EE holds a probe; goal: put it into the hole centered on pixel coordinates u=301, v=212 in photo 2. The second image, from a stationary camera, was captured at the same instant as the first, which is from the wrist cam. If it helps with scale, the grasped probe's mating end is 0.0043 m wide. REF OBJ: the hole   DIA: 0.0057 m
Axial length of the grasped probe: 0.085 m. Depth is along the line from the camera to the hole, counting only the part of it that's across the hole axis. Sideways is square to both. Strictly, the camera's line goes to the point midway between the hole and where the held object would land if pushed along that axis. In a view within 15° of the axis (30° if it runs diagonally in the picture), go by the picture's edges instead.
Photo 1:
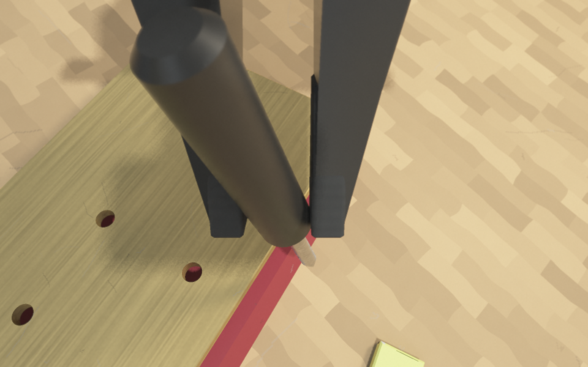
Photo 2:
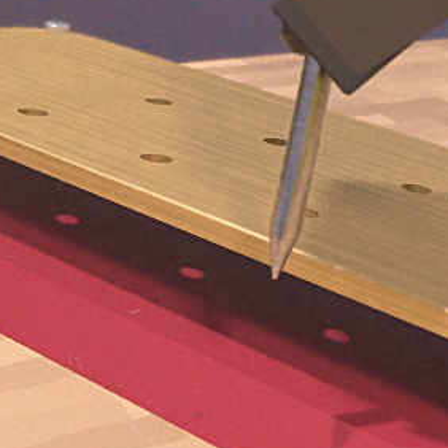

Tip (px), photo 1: [312, 266]
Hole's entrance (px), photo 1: [192, 272]
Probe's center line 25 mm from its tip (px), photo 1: [292, 232]
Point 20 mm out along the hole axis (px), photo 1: [173, 249]
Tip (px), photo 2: [274, 278]
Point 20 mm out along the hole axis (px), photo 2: [320, 89]
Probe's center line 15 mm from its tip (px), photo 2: [297, 167]
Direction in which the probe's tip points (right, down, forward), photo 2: [-0.20, 0.98, -0.02]
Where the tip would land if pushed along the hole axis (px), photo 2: [274, 280]
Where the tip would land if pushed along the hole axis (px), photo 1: [312, 266]
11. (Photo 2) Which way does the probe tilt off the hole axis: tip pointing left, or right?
Left
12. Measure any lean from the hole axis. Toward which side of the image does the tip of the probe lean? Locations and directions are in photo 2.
Left
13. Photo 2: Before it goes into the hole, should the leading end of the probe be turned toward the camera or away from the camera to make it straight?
away
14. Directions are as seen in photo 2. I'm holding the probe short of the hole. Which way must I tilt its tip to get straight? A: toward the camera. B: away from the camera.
B
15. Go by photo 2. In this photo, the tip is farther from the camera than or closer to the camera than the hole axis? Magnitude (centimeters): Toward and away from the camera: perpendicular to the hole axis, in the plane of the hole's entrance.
3.4 cm closer
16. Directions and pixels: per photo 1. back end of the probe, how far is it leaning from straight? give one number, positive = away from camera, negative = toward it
+6°
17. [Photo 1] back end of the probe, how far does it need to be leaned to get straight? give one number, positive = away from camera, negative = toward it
-6°
